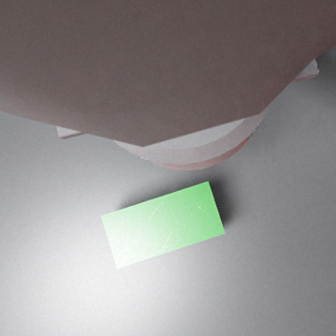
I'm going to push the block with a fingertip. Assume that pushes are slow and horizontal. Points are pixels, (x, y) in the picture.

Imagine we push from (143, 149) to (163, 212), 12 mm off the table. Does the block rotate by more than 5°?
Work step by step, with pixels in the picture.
In the picture, it goes mostly down.
The center of mass is at (166, 222).
The push's line passes through the center of mass.
Pushing down, through the center of mass, slides it with almost no turn.
Answer: No.
